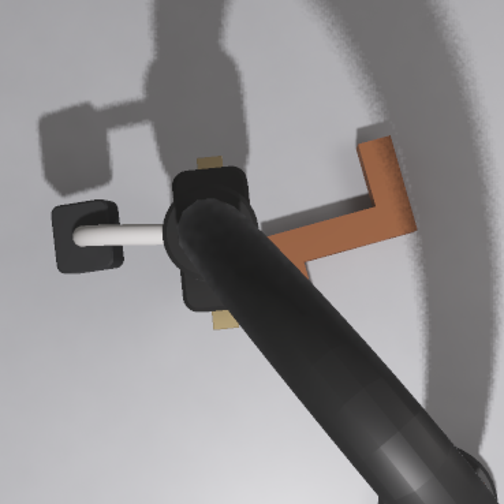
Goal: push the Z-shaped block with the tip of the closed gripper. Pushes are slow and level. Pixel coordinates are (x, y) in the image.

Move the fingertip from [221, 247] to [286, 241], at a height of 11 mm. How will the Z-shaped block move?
It slides along with almost no turn.
